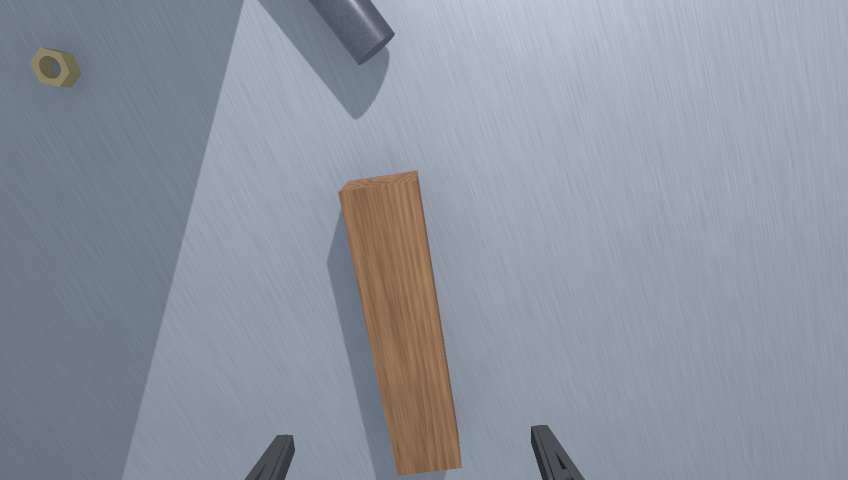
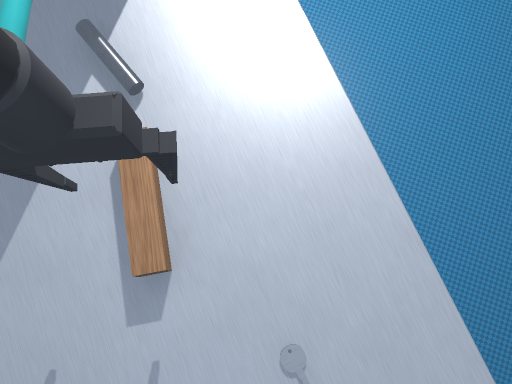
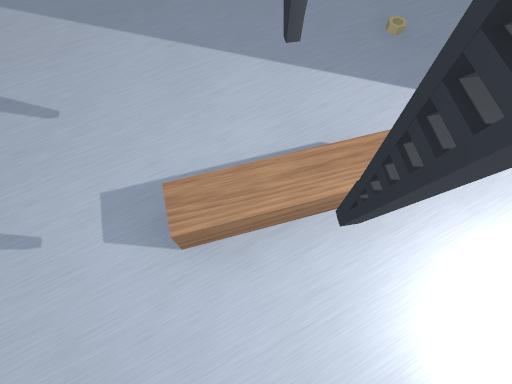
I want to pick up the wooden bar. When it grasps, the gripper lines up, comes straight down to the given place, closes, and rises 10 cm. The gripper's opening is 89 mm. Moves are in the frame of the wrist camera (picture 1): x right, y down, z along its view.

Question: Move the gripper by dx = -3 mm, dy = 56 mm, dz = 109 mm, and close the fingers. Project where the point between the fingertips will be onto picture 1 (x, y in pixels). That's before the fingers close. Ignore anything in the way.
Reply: (411, 453)

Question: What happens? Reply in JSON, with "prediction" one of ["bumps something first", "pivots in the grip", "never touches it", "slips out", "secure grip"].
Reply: {"prediction": "slips out"}

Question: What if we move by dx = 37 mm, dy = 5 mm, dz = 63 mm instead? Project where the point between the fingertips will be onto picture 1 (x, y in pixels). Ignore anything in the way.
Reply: (488, 394)

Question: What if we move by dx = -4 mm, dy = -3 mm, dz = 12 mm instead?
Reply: (403, 417)
